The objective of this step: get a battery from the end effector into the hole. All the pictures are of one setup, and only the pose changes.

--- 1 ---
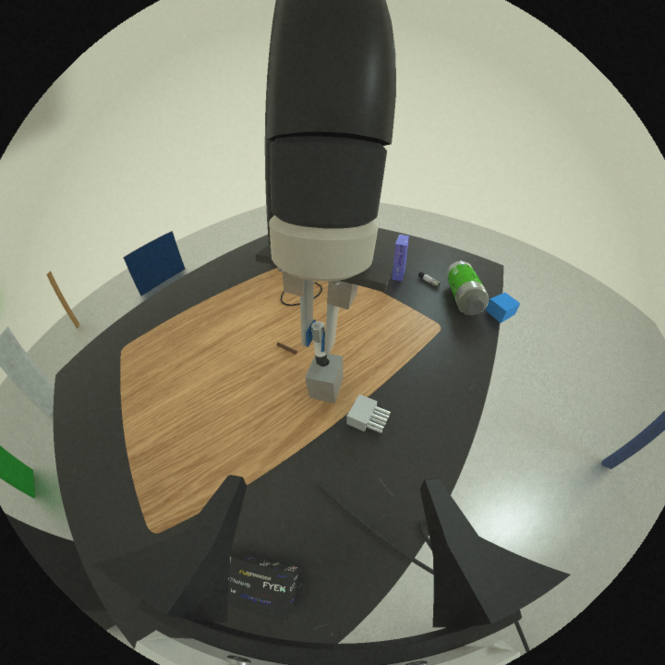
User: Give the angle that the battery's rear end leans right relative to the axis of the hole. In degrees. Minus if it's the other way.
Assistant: 0

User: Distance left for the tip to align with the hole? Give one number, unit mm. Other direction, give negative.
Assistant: -2
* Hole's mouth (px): (323, 362)

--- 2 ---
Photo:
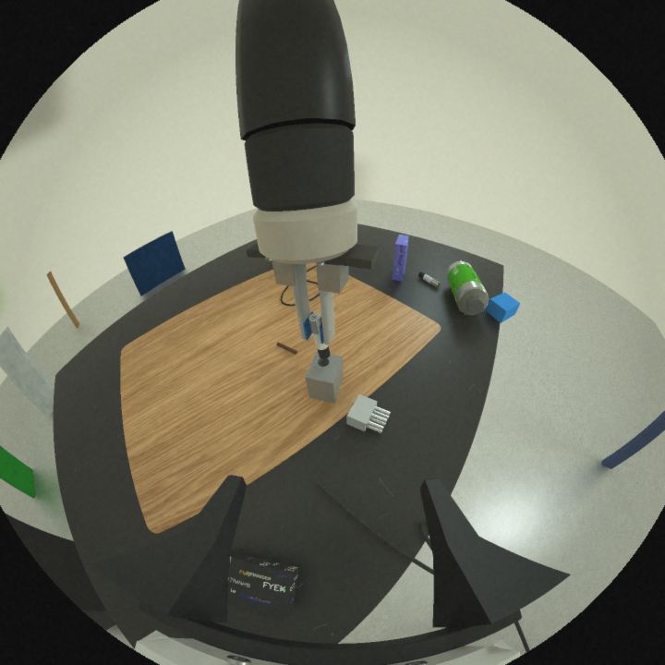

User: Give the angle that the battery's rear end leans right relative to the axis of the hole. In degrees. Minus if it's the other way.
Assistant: -6

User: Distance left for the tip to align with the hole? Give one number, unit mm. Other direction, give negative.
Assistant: 2
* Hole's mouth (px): (323, 362)

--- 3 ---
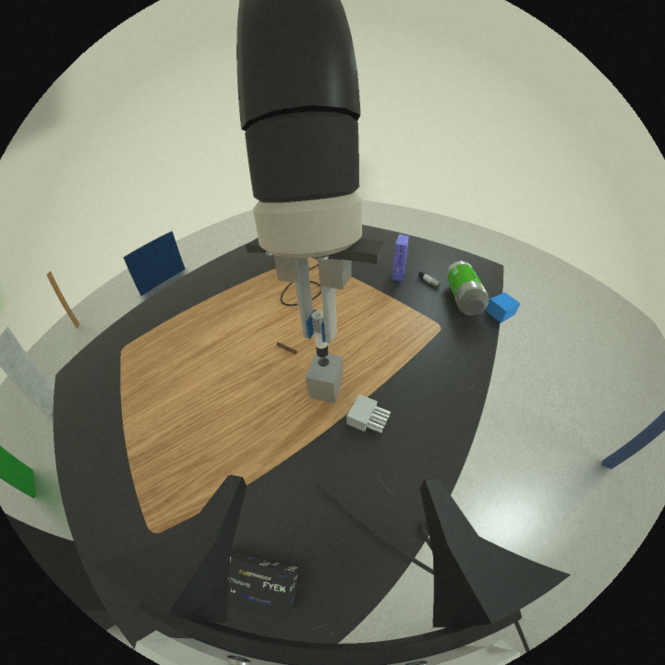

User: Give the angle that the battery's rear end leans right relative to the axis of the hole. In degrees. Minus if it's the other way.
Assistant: 0

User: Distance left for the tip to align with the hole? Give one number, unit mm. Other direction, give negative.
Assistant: 0
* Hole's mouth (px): (323, 362)

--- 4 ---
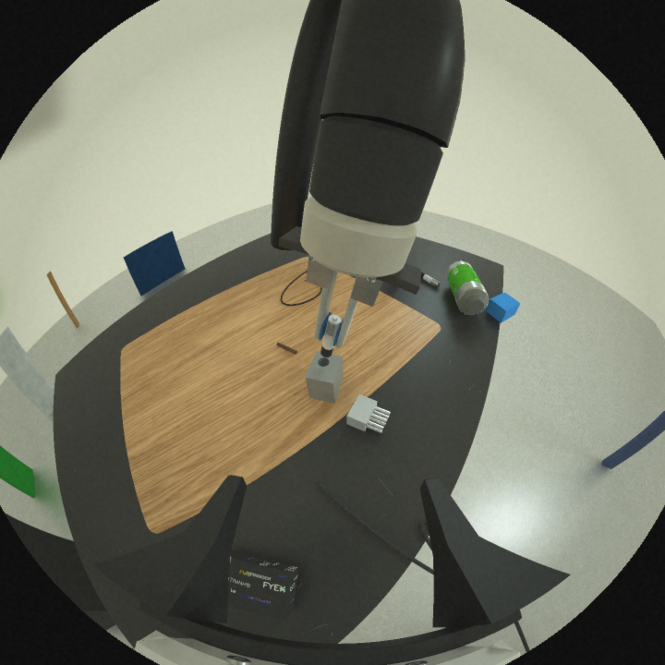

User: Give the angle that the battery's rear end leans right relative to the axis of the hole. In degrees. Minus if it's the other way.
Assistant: 12

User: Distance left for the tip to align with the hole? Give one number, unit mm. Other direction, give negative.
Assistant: 3
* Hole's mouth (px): (323, 362)

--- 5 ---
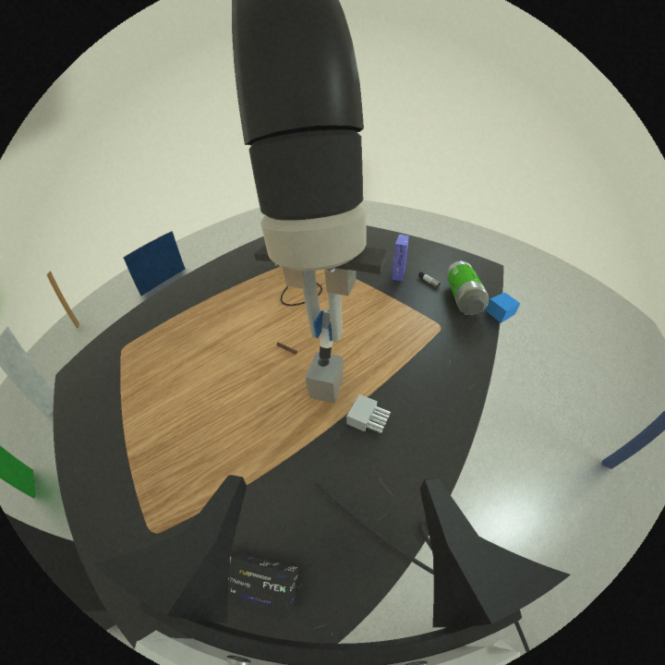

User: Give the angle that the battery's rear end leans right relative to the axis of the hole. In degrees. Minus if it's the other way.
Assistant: 11

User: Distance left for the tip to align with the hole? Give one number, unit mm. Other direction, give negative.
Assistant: 2
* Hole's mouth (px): (323, 362)
